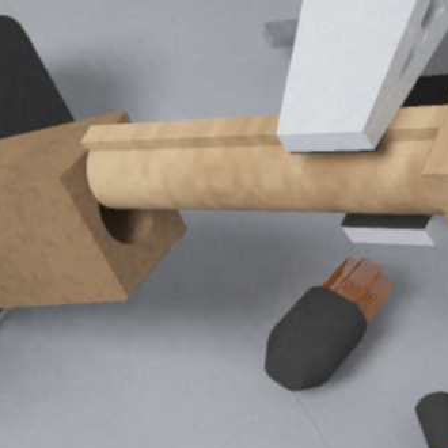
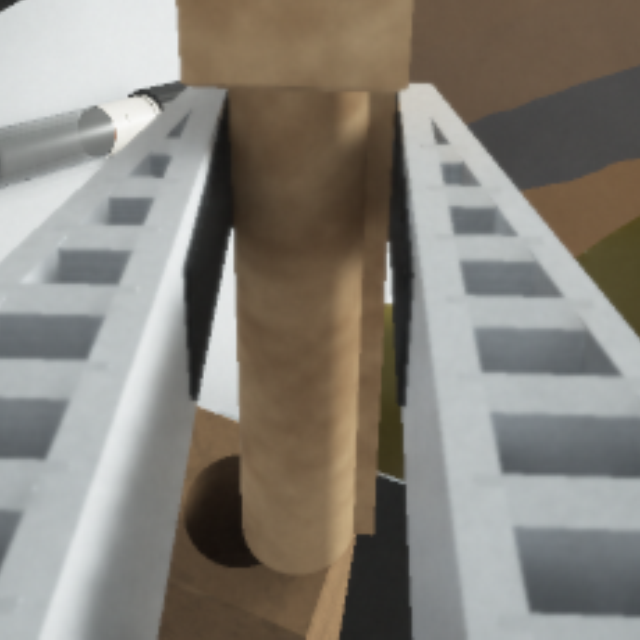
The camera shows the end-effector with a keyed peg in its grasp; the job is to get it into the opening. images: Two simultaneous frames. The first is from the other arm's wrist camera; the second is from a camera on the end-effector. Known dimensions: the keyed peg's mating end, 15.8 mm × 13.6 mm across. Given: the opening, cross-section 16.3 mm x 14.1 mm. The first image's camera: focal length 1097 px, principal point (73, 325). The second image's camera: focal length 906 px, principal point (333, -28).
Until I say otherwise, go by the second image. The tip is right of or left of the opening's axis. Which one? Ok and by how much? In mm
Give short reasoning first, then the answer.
Tip at (298, 520), opening at (241, 507)
Gap along the axis ≈ 1.8 mm
Pushed straight in, it lands at (297, 529)
Its miss has a component of 58.1 px right
Scale that way ≈ 8.15 px/mm
Offset = 58.1 / 8.15 = 7.1 mm
=> Right, 7.1 mm
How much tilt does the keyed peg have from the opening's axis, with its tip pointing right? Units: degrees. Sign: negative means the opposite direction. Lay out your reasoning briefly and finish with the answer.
Tip at (298, 520)
50 mm back along its center line: (299, 174)
If it were straight, that would be at (334, 208)
The difference has a component of 36.3 px left
At about 10.28 px/mm, that's 36.3 / 10.28 = 3.5 mm
Its tail end leans asin(3.5 / 50) = 4° that way, so its tip points right
=> 4
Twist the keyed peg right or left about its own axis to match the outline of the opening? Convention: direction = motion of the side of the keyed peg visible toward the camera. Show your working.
Across its tip, its midline runs from (233, 518) to (364, 522)
Matched to the opening, that would run from (239, 500) to (361, 541)
So it's rolled about 18° right
=> Left
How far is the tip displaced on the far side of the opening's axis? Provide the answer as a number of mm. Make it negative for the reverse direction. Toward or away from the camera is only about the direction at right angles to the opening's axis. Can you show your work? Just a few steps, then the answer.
The second image: tip at (298, 520), opening at (241, 507)
The first image: tip at (114, 168), opening at (126, 204)
Let g be the gap along the axis, d the offset away from the second image's camera, and s the offset to the right in the second image
s ≈ 7.1 mm
In the second image it looks -1.2 mm out along the axis: 0.52 g + 0.86 d - 0.05 s = -1.2
In the first image it looks -1.3 mm out along the axis: 0.72 g - 0.48 d - 0.5 s = -1.3
Solving: g = 1.8 mm, d = -2.0 mm
=> -2.0
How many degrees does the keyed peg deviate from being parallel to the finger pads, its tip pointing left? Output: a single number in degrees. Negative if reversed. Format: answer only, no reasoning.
0
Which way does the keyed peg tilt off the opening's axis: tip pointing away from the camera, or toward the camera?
Toward
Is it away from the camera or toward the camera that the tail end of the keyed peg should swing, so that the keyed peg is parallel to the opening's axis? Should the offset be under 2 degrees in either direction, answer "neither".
Toward
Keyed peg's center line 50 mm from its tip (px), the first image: (369, 164)
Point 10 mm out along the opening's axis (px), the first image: (169, 198)
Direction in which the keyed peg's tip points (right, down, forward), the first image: [-0.68, -0.09, 0.73]
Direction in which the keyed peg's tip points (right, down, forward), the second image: [-0.02, 0.92, 0.38]
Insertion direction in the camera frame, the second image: [-0.09, 0.88, 0.47]
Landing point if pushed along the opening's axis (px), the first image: (106, 169)
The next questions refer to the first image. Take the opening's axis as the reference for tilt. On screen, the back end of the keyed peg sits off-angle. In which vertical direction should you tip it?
Up
